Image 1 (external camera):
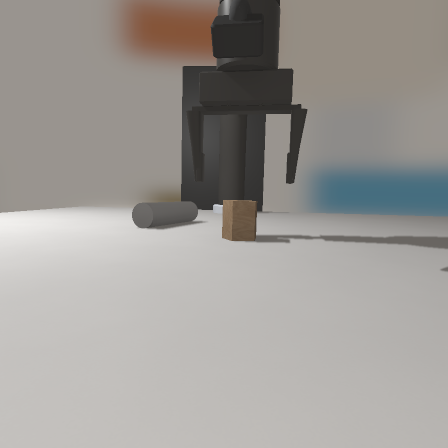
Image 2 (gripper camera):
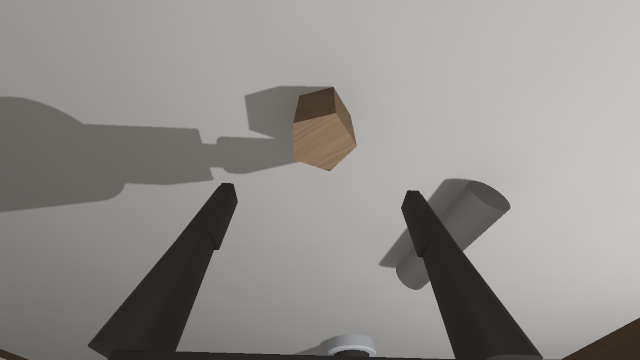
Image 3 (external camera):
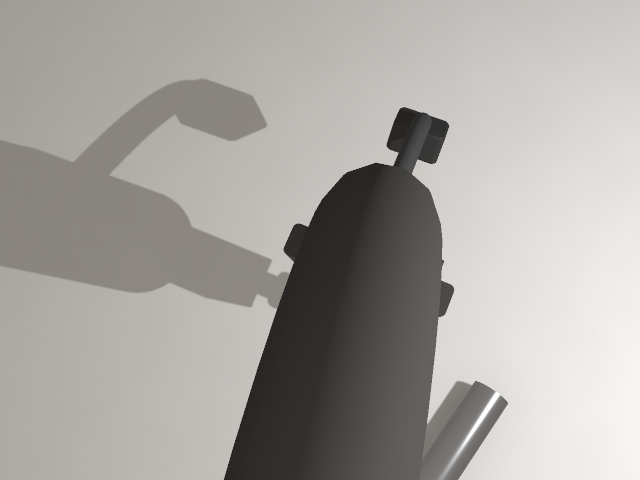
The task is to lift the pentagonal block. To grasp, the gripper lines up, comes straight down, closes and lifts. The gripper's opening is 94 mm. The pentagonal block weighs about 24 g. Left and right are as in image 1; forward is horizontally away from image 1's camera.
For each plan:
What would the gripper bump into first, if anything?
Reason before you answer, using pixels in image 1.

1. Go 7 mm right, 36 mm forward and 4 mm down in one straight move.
Path of the gripper's tip: (243, 182) to (247, 187)
Height above the table: 61 mm to 57 mm
Nothing is in the way.
Answer: Nothing
